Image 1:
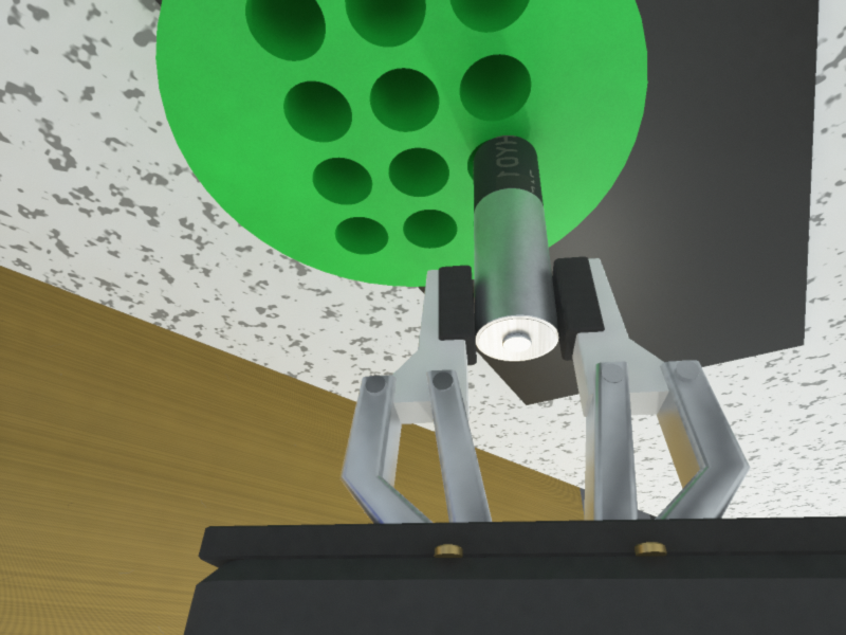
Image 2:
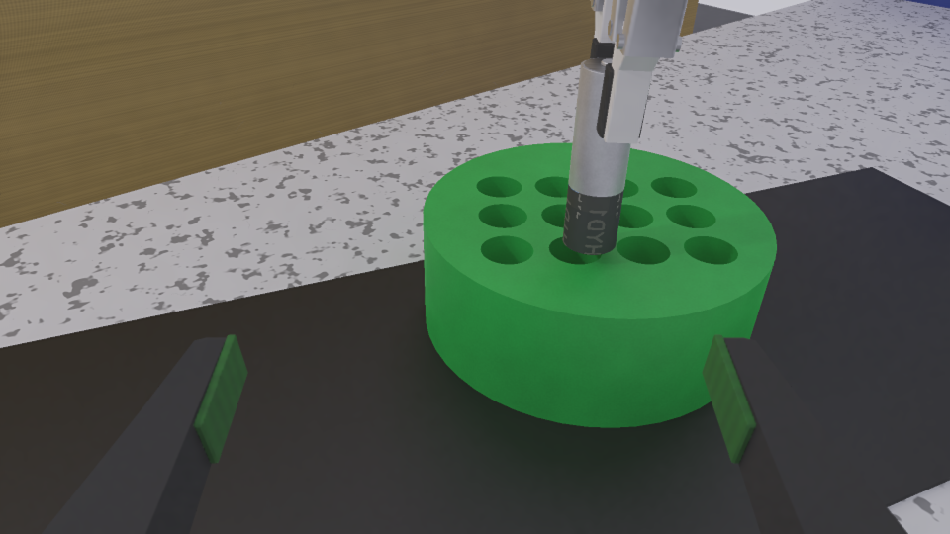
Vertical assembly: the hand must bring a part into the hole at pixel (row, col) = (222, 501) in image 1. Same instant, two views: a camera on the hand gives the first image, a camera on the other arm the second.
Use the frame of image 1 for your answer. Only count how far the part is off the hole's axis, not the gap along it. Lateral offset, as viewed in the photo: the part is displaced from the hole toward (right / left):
Right
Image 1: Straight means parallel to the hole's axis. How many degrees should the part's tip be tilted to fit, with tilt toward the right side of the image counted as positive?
-2°
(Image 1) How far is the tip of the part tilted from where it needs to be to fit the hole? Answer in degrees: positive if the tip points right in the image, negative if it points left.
+2°
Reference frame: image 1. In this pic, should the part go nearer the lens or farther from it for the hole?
Farther
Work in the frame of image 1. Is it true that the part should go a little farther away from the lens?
Yes
